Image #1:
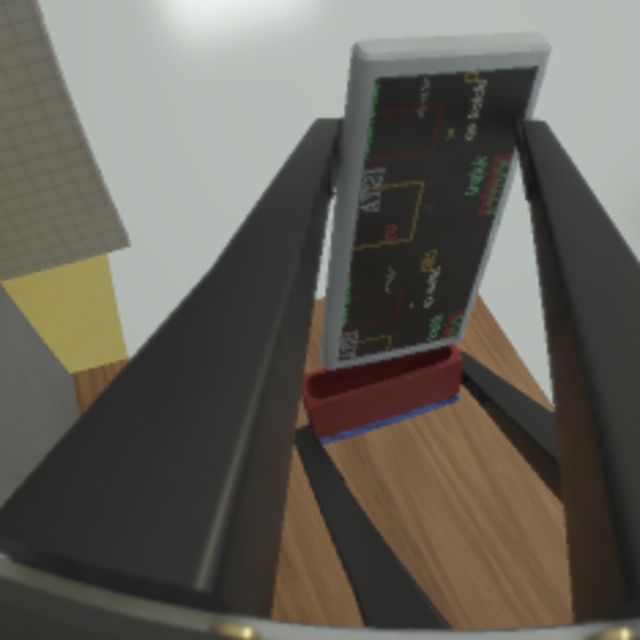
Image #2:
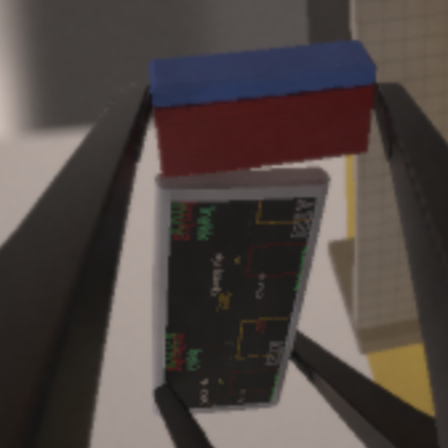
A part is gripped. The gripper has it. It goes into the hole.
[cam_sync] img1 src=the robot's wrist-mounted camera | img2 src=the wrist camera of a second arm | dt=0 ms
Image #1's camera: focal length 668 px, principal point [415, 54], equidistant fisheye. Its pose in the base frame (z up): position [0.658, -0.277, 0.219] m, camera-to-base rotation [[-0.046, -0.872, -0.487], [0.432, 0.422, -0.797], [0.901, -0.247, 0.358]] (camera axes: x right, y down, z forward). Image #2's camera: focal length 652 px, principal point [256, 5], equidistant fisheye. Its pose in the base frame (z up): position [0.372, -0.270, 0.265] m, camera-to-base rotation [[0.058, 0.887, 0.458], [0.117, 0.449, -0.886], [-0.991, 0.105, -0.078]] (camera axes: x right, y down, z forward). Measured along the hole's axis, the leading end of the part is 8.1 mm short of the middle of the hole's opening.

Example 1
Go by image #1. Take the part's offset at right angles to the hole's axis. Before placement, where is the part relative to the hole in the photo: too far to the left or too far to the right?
It's too far to the right.
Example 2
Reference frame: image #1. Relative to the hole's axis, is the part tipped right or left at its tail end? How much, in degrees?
Right, 8.6°
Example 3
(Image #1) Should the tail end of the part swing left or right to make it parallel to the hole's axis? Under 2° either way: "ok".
Left
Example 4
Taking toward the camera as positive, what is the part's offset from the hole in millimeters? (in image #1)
-1.8 mm
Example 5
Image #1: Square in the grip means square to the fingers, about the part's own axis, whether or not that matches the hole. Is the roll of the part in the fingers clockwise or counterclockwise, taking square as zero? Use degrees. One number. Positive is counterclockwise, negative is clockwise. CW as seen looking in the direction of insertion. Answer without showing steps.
22.6
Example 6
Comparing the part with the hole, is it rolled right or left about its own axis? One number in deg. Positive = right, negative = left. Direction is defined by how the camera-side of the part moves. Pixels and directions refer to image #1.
-1.2
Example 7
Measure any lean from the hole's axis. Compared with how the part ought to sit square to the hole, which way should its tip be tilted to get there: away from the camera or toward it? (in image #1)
Toward it
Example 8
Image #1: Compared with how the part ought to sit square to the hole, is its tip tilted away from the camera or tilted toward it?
Away from the camera
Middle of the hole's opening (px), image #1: [380, 368]
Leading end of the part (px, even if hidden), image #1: [393, 348]
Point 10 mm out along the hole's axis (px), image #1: [379, 350]
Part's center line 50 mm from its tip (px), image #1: [417, 236]
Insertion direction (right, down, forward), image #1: [0.00, 0.88, 0.47]
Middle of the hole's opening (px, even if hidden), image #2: [262, 150]
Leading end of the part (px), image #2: [245, 175]
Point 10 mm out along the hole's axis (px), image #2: [263, 180]
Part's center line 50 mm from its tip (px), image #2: [228, 304]
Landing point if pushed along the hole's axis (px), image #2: [244, 152]
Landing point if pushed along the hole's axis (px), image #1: [393, 363]
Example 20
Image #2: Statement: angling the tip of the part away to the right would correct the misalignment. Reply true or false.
false
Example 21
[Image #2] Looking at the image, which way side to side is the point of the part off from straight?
Right
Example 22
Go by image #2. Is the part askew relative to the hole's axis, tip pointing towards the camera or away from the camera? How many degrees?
Away, 5.6°
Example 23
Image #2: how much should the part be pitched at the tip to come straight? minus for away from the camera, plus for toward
+5.6°
